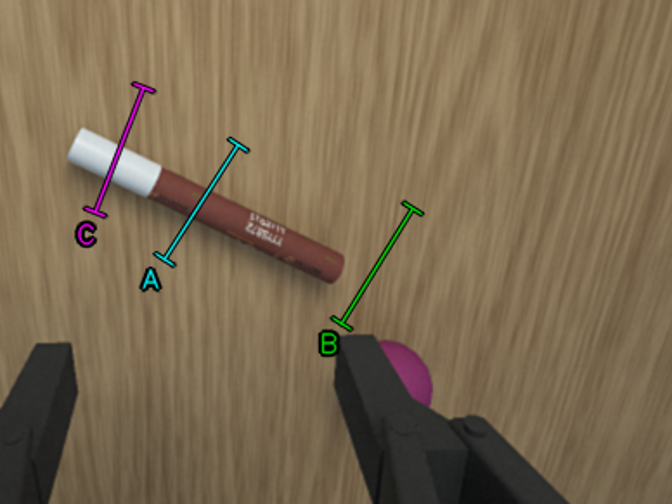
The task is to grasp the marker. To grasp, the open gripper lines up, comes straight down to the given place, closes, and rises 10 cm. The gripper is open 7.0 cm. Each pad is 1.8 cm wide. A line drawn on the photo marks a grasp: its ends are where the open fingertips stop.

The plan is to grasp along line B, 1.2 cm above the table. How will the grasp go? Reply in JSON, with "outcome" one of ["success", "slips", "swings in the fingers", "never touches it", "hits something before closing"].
{"outcome": "never touches it"}
